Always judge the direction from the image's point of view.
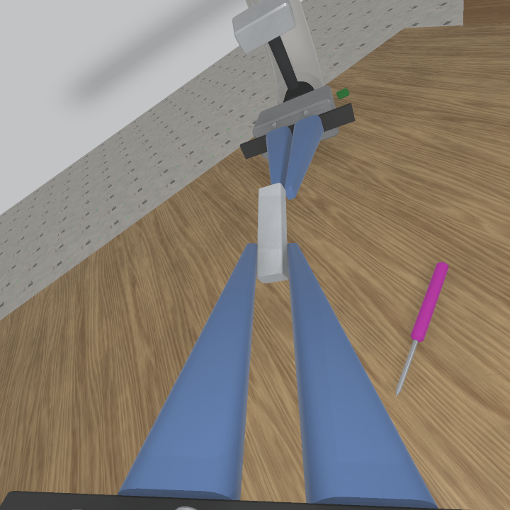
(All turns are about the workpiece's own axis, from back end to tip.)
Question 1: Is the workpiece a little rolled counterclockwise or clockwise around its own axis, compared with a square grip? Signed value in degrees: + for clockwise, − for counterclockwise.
-24
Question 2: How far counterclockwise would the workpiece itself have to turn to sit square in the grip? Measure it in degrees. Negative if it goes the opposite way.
-24
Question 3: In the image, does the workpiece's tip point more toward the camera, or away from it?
Away
